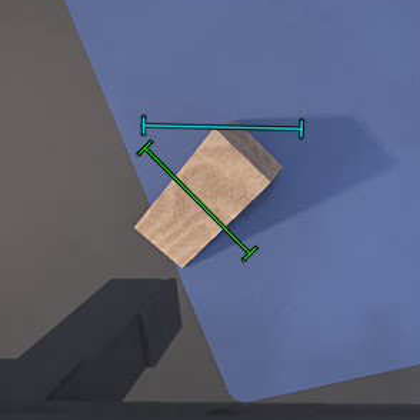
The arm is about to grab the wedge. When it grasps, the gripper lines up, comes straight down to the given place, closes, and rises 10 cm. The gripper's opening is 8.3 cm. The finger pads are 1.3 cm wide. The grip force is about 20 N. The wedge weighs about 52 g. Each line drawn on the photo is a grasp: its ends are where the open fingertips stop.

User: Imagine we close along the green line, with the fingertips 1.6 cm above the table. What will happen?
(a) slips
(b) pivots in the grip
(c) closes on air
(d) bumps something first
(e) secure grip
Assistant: e
